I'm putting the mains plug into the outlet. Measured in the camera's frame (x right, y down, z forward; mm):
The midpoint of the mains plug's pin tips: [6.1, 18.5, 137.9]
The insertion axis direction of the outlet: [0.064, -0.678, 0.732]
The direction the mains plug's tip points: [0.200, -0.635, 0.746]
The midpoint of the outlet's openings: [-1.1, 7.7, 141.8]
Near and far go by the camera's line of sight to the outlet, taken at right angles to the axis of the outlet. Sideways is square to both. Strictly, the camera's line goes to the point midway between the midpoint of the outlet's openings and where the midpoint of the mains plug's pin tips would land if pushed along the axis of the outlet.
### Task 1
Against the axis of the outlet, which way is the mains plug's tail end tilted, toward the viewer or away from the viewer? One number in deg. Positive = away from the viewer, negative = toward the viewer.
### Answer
-2
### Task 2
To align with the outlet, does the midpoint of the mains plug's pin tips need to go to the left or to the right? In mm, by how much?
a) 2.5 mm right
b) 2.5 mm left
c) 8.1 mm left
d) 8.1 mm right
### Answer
c
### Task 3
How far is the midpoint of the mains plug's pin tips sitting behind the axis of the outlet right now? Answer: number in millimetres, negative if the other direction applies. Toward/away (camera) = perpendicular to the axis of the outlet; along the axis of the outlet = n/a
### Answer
4.9
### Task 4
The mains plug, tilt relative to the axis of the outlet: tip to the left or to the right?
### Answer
right
